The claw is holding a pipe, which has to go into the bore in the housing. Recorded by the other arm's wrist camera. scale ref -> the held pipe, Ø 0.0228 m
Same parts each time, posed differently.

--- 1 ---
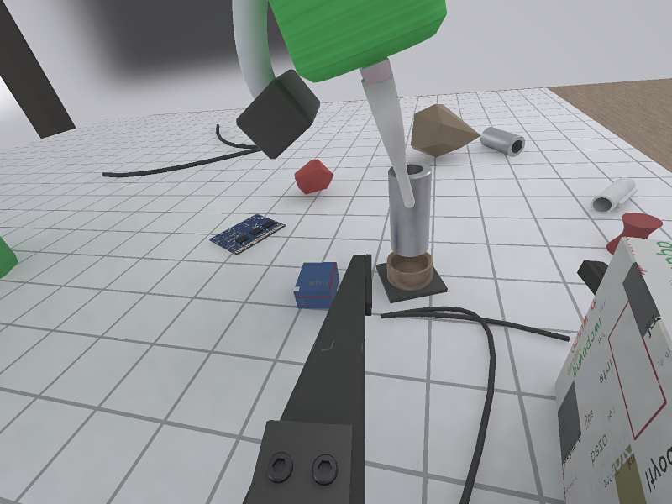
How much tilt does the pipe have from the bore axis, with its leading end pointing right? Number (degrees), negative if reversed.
0.0
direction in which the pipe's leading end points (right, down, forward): [0.10, 0.81, 0.57]

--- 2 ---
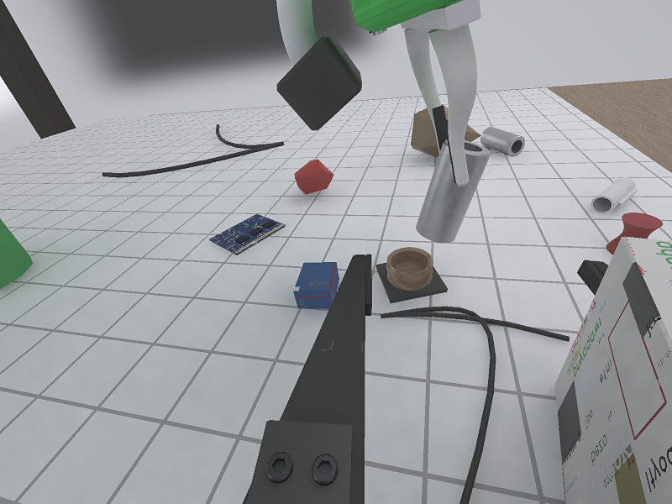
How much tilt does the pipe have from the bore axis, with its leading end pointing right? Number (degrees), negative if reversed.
-15.1
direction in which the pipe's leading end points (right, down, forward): [-0.16, 0.80, 0.57]

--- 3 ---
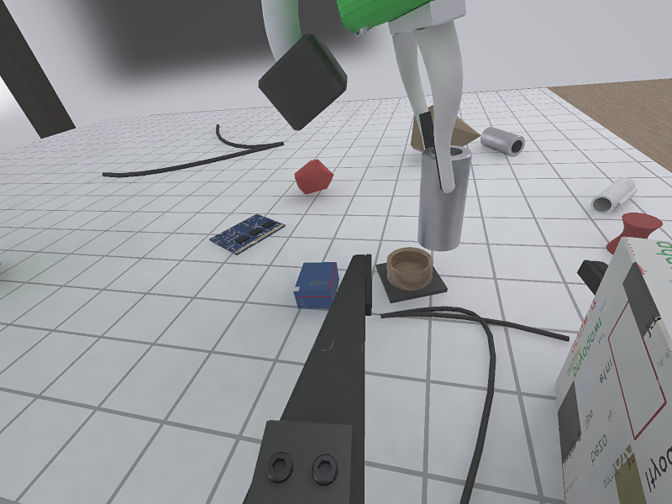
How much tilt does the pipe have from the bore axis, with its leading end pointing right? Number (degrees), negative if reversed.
-1.6
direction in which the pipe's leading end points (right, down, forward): [0.07, 0.84, 0.55]

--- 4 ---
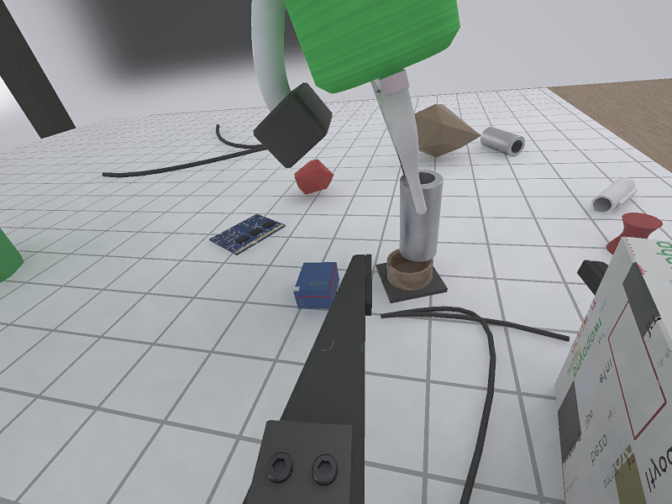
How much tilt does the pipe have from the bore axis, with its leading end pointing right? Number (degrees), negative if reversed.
-1.2
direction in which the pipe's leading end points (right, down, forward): [0.09, 0.78, 0.61]

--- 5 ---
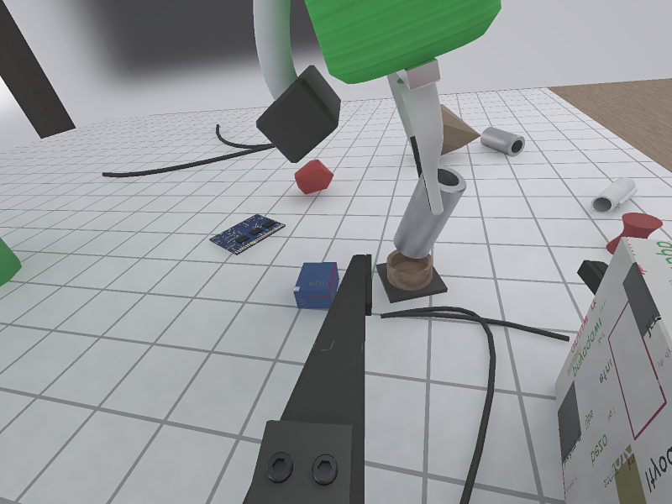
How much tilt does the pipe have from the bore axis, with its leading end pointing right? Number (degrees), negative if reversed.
-19.3
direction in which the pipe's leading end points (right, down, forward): [-0.20, 0.66, 0.72]
